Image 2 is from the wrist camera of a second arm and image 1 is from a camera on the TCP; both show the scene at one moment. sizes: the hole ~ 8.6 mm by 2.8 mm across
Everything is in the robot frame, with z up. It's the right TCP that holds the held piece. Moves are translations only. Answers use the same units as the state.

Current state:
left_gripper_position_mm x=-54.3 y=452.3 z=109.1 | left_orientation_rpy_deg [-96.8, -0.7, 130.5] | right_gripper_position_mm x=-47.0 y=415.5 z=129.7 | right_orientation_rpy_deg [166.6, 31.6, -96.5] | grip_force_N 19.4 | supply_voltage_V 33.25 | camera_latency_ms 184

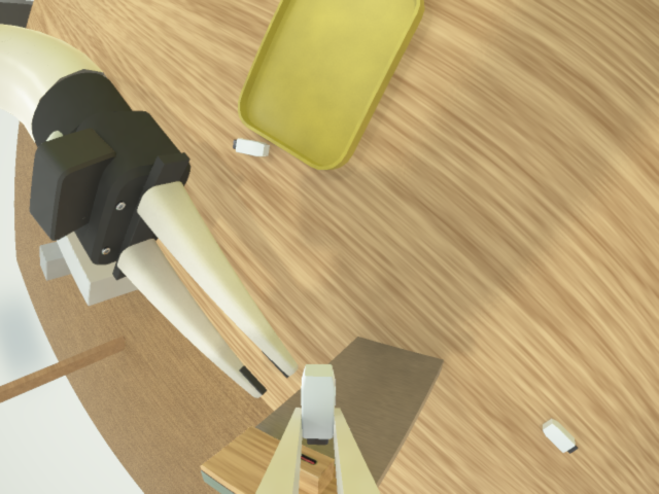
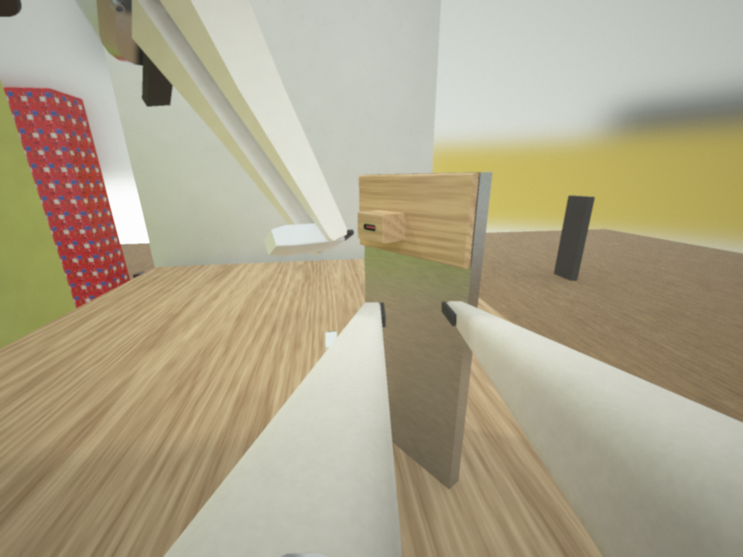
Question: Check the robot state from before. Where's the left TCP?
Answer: x=-54.3 y=452.3 z=109.1

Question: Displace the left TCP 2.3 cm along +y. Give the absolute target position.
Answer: x=-54.3 y=475.3 z=109.1
